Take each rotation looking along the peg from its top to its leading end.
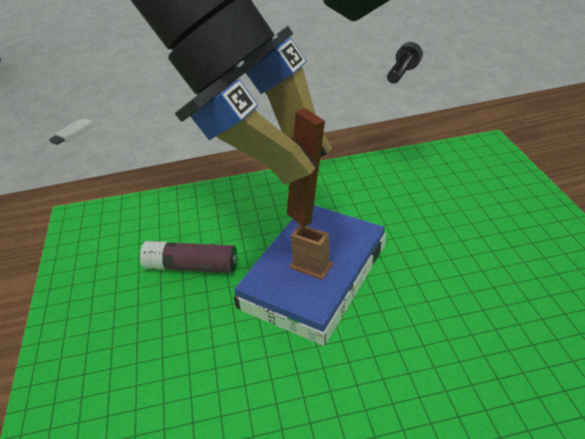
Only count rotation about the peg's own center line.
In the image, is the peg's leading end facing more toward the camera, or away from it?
away
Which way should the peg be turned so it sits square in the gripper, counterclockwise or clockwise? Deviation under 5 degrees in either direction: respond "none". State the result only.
counterclockwise
